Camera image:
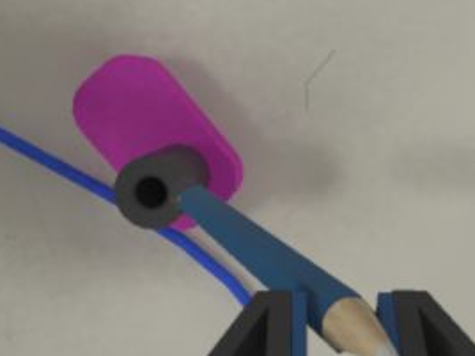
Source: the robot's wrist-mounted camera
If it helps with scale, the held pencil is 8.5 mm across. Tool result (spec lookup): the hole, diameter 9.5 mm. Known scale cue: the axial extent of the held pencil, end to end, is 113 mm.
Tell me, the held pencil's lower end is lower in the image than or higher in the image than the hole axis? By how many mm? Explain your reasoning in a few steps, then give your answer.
Leading end at (184, 193), hole at (150, 193)
Gap along the axis ≈ 19.3 mm
Pushed straight in, it lands at (199, 182)
Its miss has a component of 11.5 px up in the image
Scale that way ≈ 3.45 px/mm
Offset = 11.5 / 3.45 = 3.3 mm
Answer: Higher, 3.3 mm
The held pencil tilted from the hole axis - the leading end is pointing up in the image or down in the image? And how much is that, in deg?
Up, 1°
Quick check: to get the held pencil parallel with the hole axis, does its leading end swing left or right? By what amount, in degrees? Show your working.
Leading end at (184, 193)
50 mm back along its center line: (240, 237)
If it were straight, that would be at (128, 236)
The difference has a component of 106.2 px right
At about 5.16 px/mm, that's 106.2 / 5.16 = 20.6 mm
Its back end leans asin(20.6 / 50) = 24° that way, so its leading end points left
Answer: Right, 24°
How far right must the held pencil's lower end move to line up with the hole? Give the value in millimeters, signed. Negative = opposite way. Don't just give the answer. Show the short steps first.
Leading end at (184, 193), hole at (150, 193)
Gap along the axis ≈ 19.3 mm
Pushed straight in, it lands at (199, 182)
Its miss has a component of 49.5 px right
Scale that way ≈ 3.45 px/mm
Offset = 49.5 / 3.45 = 14.3 mm
Answer: -14.3
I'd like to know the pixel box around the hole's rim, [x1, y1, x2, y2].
[134, 177, 166, 209]
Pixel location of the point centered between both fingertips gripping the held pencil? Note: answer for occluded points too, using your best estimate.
(340, 314)
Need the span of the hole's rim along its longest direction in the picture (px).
33 px
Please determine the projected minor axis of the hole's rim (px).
31 px
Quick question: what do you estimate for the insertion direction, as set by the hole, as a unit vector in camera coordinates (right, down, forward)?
[0.05, -0.24, 0.97]
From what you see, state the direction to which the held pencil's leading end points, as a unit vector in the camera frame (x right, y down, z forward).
[-0.36, -0.24, 0.90]
